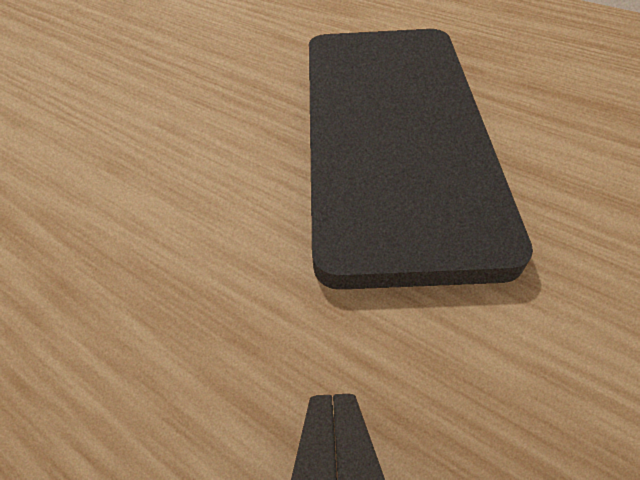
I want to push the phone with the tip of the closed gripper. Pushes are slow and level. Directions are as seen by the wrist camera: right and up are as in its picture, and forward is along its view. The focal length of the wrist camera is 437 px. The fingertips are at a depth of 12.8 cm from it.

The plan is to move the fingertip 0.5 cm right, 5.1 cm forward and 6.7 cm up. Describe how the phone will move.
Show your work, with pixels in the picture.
The push goes from (332, 400) to (340, 191).
In the picture, it goes mostly up.
The center of mass is at (394, 130).
The push's line passes left of the center of mass.
Pushing up, left of the center of mass, turns it clockwise.
Answer: It slides, and turns clockwise by about 5° (seen from above).

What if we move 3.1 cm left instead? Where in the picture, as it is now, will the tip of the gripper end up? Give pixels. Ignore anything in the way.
(225, 400)
